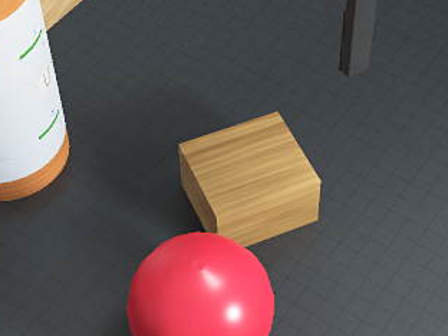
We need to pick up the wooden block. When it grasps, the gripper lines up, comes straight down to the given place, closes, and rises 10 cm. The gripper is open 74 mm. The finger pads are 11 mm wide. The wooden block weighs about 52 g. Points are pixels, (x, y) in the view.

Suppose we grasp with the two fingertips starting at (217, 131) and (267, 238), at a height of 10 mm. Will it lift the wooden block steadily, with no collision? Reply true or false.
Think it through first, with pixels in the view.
Way in: clear.
The fingers overlap it by 22 mm from their tips.
Width at the pads: 49 mm
Once gripped, the pads press on it head-on.
Weight: about 52 g
Center of mass: (248, 182), 2 mm horizontally from the middle of where it's gripped
The pads can hold that.
Answer: true
